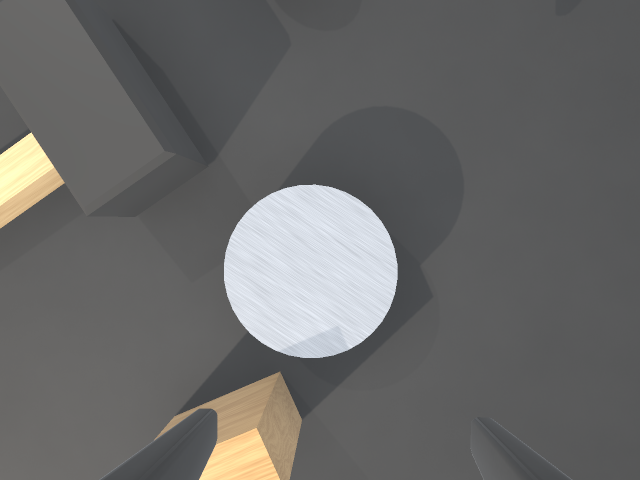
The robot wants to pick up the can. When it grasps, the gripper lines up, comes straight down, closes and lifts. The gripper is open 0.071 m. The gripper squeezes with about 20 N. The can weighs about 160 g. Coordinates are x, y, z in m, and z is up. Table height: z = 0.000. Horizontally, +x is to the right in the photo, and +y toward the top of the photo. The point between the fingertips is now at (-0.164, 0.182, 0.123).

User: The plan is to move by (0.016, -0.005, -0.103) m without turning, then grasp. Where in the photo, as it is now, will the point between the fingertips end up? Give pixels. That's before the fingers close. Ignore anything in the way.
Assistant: (373, 342)

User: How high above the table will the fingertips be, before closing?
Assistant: 0.019 m

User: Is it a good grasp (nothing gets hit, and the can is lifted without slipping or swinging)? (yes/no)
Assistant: no

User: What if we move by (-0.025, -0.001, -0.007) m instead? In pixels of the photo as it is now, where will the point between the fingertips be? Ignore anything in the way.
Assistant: (257, 420)

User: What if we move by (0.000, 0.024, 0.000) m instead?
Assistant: (342, 347)

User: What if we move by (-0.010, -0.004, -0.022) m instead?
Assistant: (312, 408)

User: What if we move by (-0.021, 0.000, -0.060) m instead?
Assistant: (293, 358)
